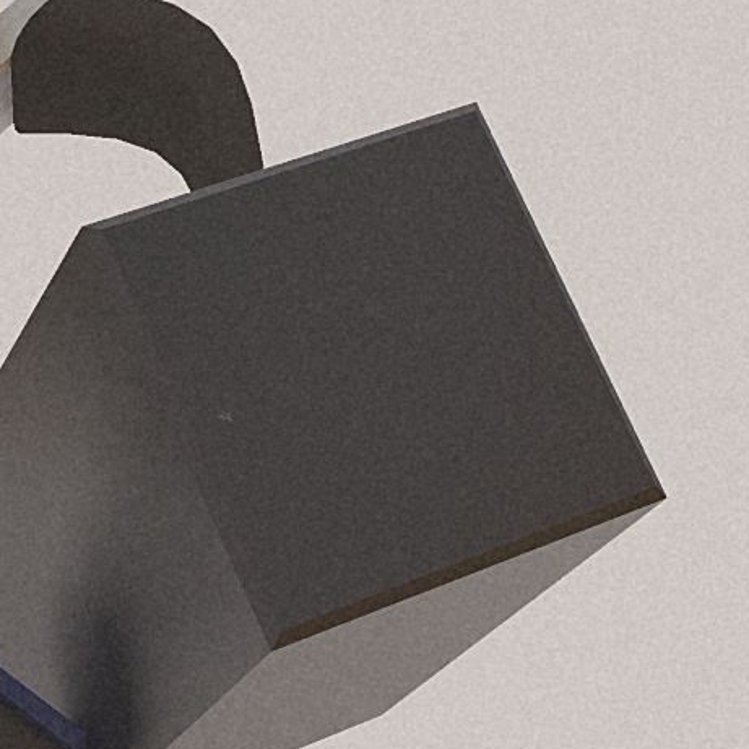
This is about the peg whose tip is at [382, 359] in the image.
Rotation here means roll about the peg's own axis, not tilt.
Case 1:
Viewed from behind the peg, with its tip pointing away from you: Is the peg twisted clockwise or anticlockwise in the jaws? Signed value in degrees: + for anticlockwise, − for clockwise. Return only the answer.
+25
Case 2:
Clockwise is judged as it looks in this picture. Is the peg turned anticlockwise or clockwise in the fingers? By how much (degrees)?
clockwise, 25°
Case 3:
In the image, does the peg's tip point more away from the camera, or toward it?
toward
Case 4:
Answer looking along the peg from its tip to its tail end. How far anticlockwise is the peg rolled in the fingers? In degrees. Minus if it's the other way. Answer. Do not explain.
-25
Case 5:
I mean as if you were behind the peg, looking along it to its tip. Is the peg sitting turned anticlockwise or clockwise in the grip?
anticlockwise
